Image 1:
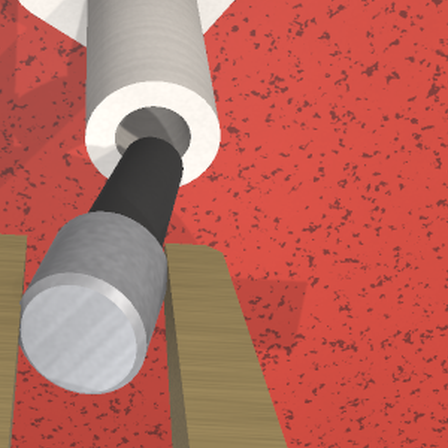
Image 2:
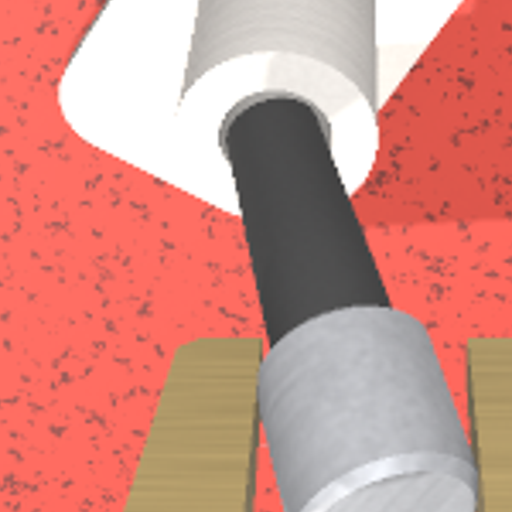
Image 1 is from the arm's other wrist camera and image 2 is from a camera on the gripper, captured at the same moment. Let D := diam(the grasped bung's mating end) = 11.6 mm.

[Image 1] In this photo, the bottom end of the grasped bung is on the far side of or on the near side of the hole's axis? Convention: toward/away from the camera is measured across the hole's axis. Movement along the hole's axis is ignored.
far side
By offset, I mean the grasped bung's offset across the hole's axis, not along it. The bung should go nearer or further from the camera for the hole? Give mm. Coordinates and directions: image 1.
Nearer, 3 mm.
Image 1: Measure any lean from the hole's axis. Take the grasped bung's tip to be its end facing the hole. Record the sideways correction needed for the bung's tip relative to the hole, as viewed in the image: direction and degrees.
Left, 13°
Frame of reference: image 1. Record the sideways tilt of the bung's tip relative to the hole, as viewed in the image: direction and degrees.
Right, 13°
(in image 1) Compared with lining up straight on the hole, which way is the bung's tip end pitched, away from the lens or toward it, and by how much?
Away from the lens, 13°
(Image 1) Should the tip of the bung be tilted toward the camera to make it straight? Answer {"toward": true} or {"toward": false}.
{"toward": true}
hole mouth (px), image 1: (152, 137)
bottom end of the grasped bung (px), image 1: (152, 165)
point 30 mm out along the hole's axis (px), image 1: (164, 273)
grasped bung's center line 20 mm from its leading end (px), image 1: (125, 228)
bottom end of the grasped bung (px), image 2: (272, 133)
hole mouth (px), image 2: (275, 138)
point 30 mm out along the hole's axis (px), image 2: (258, 334)
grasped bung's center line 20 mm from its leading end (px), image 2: (317, 280)
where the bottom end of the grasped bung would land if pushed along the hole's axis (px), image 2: (273, 115)
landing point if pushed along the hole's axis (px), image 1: (151, 152)
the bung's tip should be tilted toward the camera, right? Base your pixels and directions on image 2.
no
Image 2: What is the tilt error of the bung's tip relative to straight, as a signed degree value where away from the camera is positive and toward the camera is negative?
-9°
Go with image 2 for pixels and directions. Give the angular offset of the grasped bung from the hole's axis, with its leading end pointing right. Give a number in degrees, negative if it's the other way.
-16
